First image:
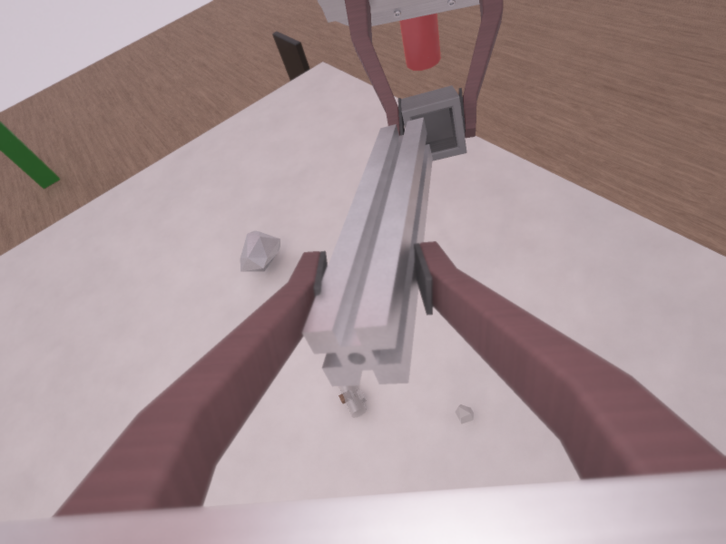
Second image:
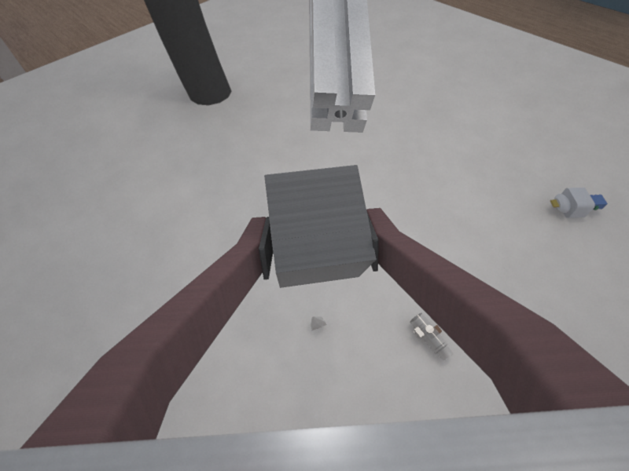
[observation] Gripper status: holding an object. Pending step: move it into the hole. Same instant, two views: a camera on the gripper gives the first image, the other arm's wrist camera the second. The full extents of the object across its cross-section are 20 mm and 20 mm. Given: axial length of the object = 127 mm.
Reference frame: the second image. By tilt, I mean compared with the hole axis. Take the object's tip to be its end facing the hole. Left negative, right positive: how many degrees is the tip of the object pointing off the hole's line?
-7°
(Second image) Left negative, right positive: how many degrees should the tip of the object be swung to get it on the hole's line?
7°
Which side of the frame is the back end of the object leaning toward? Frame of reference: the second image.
Right
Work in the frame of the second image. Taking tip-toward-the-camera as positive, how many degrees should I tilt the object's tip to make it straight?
-5 degrees
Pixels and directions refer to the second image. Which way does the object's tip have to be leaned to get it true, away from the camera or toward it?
Away
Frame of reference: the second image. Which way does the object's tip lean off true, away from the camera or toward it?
Toward
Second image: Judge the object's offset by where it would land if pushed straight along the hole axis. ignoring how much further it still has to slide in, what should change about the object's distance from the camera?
make it farther
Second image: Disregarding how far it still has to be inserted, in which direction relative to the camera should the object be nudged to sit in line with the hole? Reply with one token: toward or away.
away
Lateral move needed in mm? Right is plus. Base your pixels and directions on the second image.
-15 mm
